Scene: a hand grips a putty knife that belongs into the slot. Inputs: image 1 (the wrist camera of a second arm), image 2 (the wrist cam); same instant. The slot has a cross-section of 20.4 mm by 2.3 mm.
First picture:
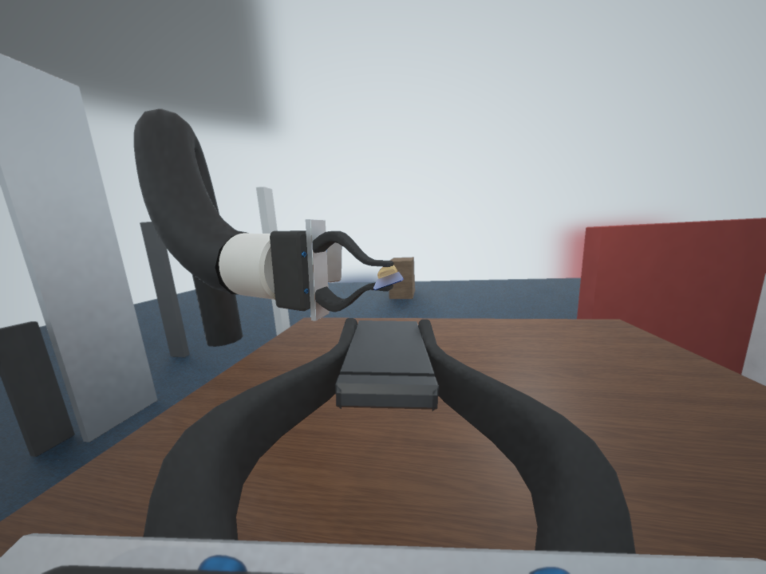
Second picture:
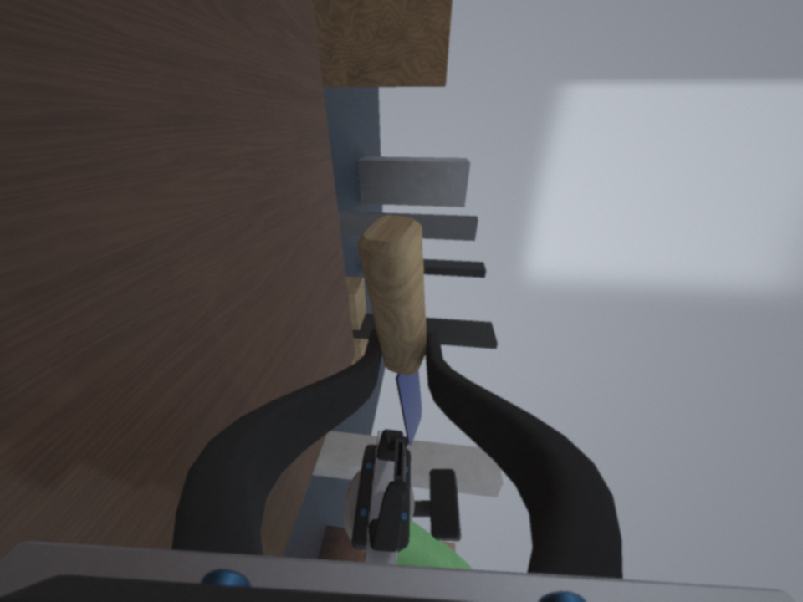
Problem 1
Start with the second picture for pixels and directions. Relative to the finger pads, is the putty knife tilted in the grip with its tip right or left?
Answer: Right
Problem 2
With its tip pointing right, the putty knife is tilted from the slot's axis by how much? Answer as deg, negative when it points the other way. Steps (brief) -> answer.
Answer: Tip at (415, 431)
50 mm back along its center line: (409, 383)
If it were straight, that would be at (417, 383)
The difference has a component of 7.4 px left
At about 2.28 px/mm, that's 7.4 / 2.28 = 3.2 mm
Its tail end leans asin(3.2 / 50) = 4° that way, so its tip points right
=> 4
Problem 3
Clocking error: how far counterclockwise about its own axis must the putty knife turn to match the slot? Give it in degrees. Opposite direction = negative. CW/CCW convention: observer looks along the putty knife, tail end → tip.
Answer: 20
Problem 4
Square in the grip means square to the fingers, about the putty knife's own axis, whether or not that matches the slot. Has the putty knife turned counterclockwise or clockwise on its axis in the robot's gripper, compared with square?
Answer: Clockwise
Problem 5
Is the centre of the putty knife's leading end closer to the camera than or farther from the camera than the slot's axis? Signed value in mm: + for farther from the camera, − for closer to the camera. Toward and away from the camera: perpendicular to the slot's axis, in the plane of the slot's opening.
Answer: -0.6
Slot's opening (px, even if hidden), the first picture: (387, 328)
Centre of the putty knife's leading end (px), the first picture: (388, 285)
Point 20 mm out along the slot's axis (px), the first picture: (387, 314)
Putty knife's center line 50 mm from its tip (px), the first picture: (388, 278)
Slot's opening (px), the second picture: (399, 458)
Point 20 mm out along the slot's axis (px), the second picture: (398, 446)
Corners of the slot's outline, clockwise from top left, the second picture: (398, 442), (401, 442), (400, 475), (396, 475)
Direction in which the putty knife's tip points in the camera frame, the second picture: [0.09, 0.74, 0.67]
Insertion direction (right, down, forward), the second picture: [0.03, 0.74, 0.67]
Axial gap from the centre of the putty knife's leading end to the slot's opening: 43.1 mm
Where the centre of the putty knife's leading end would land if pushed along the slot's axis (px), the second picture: (415, 458)
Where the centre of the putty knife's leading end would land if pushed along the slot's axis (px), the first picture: (388, 303)
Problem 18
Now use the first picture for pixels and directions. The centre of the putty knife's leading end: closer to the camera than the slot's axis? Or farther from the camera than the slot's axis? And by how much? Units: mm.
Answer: Closer, 10.6 mm
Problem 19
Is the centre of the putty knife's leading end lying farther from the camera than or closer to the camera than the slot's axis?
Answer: Closer
